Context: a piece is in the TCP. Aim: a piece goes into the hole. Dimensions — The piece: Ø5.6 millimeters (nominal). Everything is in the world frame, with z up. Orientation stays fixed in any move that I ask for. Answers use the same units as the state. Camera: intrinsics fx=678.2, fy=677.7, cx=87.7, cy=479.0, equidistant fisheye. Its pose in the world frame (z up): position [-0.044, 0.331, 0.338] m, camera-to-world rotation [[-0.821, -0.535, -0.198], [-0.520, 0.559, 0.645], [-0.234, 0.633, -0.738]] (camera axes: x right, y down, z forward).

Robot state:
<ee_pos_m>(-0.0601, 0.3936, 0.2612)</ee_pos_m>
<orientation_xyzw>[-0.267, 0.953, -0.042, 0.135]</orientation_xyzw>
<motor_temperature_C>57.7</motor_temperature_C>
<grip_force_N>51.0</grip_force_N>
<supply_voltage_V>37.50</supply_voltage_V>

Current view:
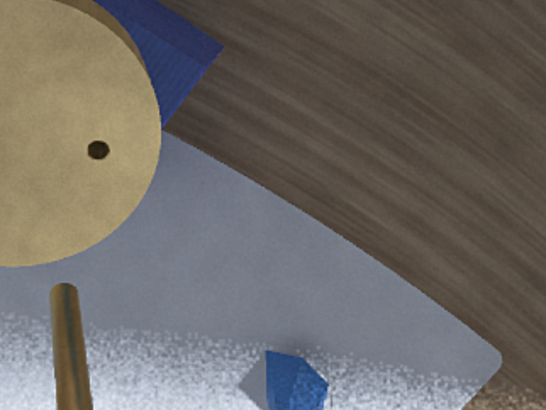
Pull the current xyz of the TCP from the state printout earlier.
(-0.0601, 0.3936, 0.2612)
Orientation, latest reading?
[-0.267, 0.953, -0.042, 0.135]
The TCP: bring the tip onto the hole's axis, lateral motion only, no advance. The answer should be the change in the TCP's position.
(-0.0068, -0.0042, -0.0020)
